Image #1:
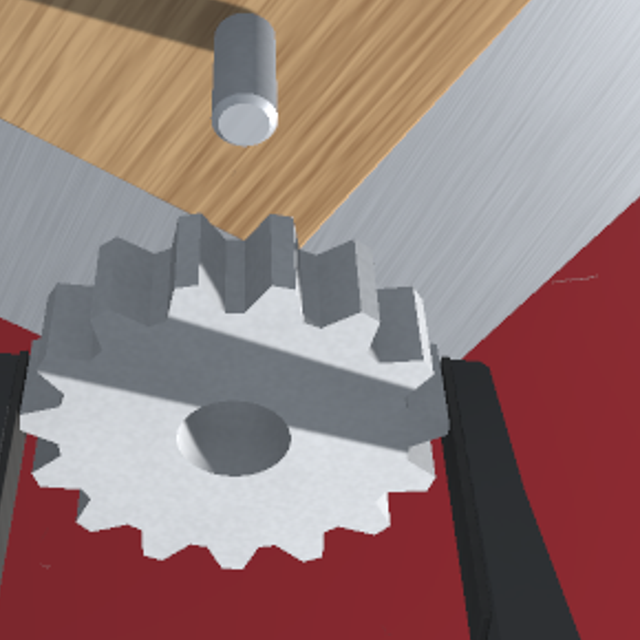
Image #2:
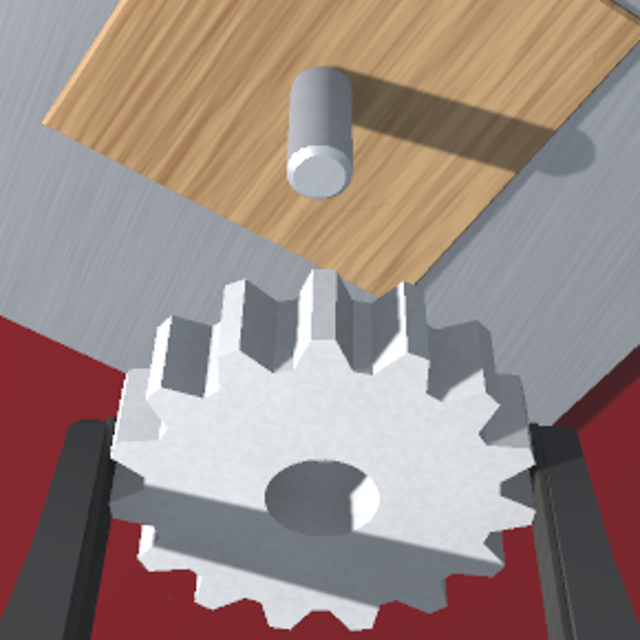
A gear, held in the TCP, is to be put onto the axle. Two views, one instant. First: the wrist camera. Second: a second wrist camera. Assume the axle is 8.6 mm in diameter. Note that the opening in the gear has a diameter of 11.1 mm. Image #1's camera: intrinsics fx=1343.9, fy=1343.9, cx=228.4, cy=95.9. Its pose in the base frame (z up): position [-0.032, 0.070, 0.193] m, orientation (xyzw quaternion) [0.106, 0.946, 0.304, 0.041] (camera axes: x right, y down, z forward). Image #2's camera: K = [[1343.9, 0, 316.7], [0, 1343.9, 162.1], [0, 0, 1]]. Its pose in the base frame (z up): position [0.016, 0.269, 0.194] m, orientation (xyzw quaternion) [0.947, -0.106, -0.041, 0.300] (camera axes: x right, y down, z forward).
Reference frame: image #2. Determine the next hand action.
It's lined up and straight, so push it straight on.
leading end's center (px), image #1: [234, 364]
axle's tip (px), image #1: [244, 124]
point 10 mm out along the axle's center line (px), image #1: [244, 173]
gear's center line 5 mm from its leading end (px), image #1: [234, 402]
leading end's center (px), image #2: [323, 425]
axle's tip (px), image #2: [319, 176]
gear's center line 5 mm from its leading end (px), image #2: [322, 462]
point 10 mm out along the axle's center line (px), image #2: [318, 225]
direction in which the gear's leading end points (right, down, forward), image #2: [0.02, -0.58, 0.82]
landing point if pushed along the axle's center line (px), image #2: [326, 182]
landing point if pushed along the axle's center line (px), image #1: [237, 119]
